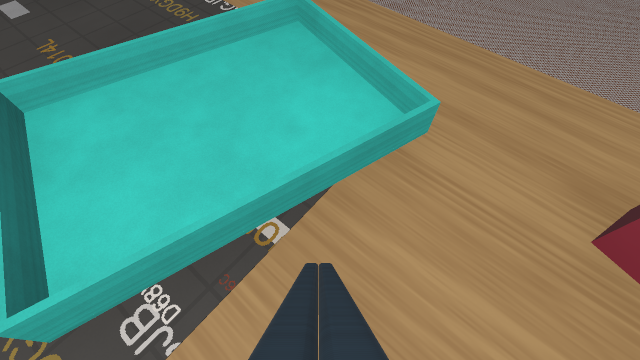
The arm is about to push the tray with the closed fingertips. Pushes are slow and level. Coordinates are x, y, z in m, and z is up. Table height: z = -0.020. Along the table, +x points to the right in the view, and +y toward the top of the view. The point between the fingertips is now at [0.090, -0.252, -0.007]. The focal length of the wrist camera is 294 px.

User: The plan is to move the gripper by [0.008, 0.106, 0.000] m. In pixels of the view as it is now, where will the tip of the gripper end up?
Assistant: [331, 103]

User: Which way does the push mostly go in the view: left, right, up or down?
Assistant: up

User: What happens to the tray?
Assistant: It slides, and turns counterclockwise by about 20° (seen from above).

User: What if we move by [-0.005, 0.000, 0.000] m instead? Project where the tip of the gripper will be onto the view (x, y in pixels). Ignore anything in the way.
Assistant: [307, 273]

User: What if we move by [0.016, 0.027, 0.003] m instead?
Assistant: [353, 214]

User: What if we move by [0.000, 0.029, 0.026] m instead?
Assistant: [318, 184]
